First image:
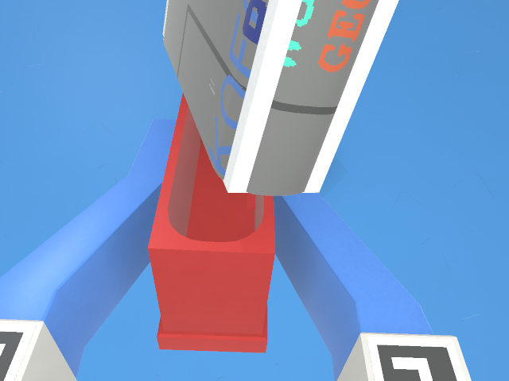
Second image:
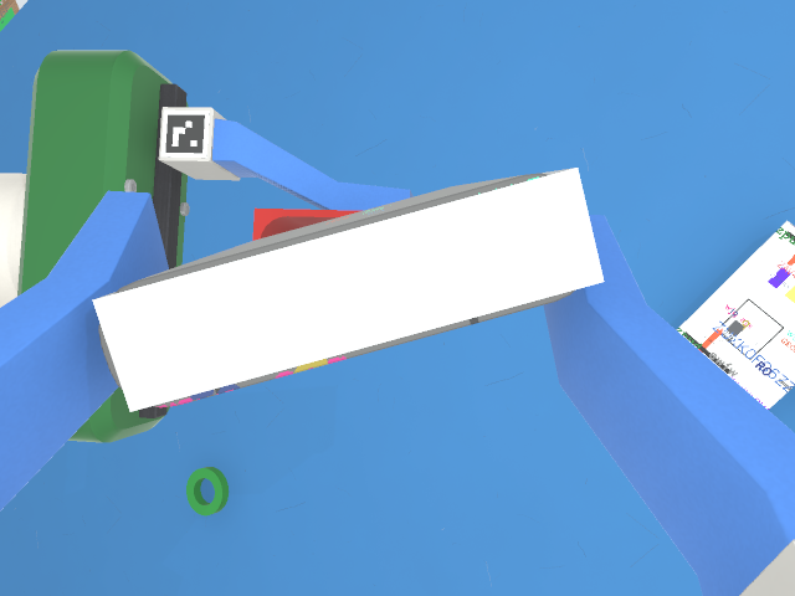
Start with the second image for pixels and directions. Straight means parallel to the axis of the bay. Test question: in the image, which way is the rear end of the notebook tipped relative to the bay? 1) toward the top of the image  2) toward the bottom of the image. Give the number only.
2
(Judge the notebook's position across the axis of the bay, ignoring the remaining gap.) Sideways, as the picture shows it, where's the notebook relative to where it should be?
Too far left
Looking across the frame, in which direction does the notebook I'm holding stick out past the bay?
To the left.
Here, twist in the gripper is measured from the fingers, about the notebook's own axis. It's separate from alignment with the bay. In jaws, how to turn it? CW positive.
+18°
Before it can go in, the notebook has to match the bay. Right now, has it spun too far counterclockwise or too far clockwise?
counterclockwise
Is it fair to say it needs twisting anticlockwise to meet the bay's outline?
No
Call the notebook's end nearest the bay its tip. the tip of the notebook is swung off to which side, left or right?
left
